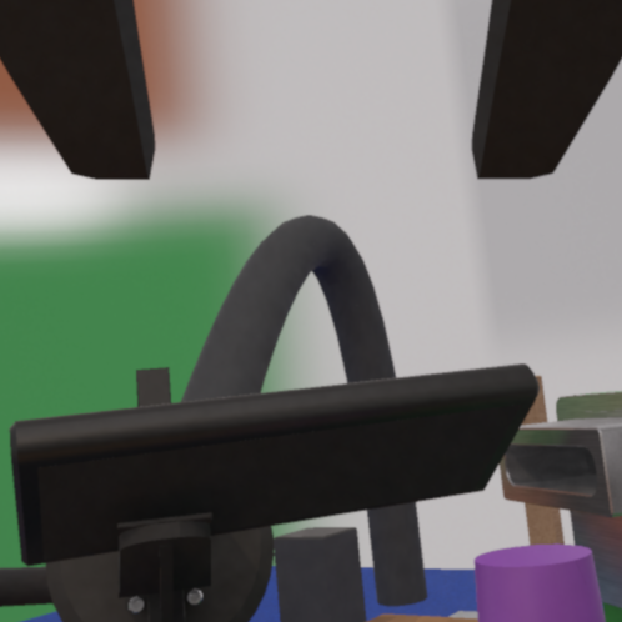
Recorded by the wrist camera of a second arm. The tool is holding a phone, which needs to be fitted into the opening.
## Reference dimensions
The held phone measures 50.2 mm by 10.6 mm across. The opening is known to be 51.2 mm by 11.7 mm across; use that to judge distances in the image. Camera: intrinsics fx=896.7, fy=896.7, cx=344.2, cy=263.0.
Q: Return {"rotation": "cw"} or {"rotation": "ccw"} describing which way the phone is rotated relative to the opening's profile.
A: {"rotation": "ccw"}

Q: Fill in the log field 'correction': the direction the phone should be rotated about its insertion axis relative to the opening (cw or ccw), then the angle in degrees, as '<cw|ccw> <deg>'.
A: cw 34

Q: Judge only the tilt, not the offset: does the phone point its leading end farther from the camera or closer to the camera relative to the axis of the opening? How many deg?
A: Farther, 3°

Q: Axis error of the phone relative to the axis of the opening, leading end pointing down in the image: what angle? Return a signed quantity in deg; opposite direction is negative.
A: -1

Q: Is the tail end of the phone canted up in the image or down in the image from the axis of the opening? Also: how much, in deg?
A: Down, 1°

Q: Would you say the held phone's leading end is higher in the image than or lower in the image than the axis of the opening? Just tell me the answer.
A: Higher

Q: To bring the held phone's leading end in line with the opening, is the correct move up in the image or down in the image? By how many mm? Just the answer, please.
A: Down, 11.2 mm

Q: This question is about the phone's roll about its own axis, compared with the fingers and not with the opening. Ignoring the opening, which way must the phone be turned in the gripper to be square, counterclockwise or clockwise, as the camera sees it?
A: It must be turned clockwise in the gripper.

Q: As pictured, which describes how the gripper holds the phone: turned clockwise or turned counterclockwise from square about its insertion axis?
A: It's held turned counterclockwise from square.
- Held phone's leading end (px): [505, 430]
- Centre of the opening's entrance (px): [545, 467]
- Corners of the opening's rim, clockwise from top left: [502, 444], [591, 447], [598, 496], [508, 484]
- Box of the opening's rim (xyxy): [502, 444, 598, 496]
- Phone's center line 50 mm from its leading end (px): [330, 454]
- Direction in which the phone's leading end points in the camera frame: [0.94, -0.06, 0.33]
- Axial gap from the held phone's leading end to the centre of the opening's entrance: 11.0 mm
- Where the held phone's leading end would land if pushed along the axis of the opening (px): [542, 425]
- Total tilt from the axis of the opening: 4°
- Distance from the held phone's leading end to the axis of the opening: 11.3 mm
